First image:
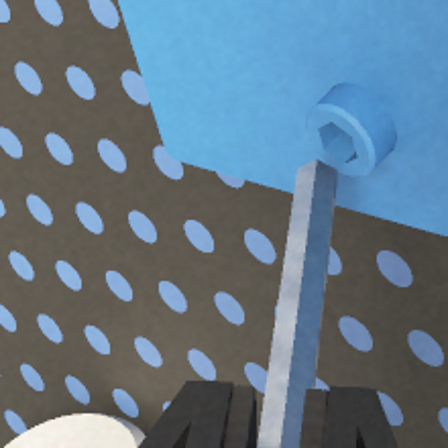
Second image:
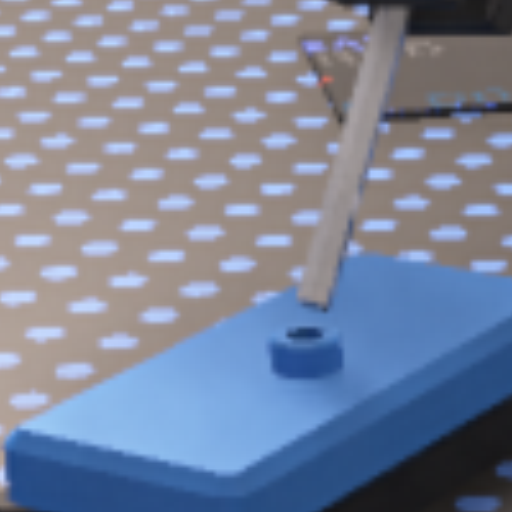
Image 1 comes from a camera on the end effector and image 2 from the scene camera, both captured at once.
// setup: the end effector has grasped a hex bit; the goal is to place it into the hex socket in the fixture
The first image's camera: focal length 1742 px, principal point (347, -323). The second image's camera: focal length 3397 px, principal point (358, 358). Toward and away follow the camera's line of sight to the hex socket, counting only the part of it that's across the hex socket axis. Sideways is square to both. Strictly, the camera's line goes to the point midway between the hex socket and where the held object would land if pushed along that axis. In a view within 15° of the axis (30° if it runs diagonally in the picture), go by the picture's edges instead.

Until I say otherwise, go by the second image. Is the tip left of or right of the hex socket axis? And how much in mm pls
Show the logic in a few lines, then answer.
Tip at (312, 306), hex socket at (305, 334)
Gap along the axis ≈ 3.4 mm
Pushed straight in, it lands at (313, 336)
Its miss has a component of 8.8 px right
Scale that way ≈ 9.39 px/mm
Offset = 8.8 / 9.39 = 0.9 mm
Final answer: Right, 0.9 mm

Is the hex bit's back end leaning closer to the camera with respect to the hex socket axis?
No

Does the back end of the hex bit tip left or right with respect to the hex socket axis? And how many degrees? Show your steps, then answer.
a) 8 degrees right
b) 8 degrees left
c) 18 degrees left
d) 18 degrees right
Tip at (312, 306)
30 mm back along its center line: (386, 41)
If it were straight, that would be at (298, 32)
The difference has a component of 88.7 px right
At about 9.51 px/mm, that's 88.7 / 9.51 = 9.3 mm
Its back end leans asin(9.3 / 30) = 18° that way, so its tip points left
Final answer: d

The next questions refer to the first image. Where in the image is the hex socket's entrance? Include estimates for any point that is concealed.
(337, 143)

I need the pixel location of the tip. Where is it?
(317, 176)

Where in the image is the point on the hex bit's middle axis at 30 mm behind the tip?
(286, 423)

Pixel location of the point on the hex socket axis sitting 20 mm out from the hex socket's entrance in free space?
(191, 286)

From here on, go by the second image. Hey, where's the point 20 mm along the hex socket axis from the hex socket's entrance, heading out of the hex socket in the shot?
(296, 154)

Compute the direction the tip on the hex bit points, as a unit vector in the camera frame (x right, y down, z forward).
[-0.26, 0.95, -0.16]

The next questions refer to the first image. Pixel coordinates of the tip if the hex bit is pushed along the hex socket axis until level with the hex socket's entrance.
(339, 154)

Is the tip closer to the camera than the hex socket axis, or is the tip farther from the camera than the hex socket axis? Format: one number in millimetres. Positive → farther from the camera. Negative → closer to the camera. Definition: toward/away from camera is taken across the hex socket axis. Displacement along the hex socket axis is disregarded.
0.9

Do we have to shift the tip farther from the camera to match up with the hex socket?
No
